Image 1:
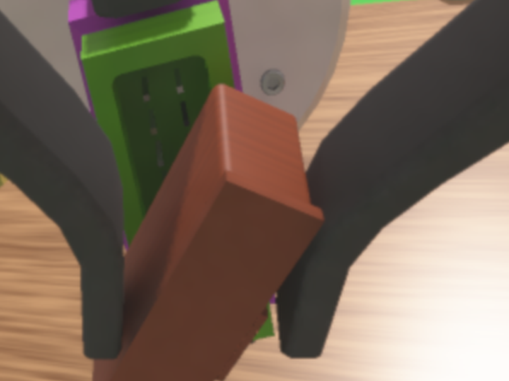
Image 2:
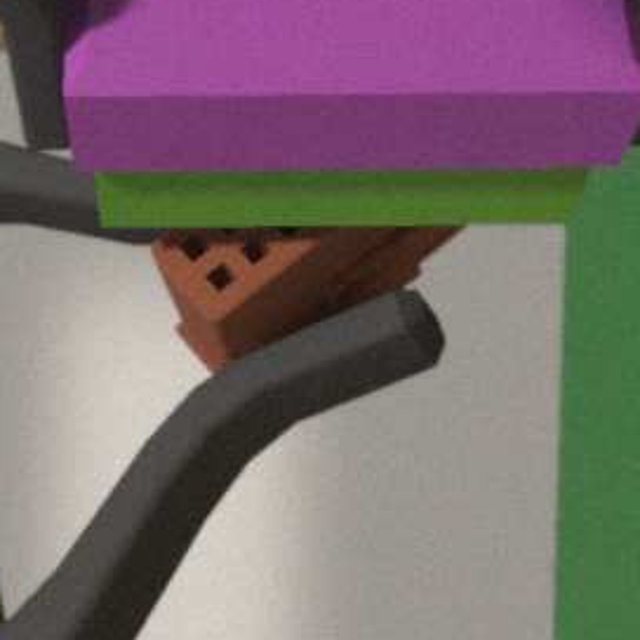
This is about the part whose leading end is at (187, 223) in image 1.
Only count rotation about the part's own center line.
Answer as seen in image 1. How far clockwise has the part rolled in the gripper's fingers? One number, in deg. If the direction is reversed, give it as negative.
+23
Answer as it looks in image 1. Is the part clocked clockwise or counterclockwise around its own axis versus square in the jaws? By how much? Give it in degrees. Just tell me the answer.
Clockwise, 23°
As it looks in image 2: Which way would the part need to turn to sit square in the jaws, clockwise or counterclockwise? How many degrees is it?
Clockwise, 23°
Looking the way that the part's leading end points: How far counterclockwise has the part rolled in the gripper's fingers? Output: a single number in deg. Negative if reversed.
-23
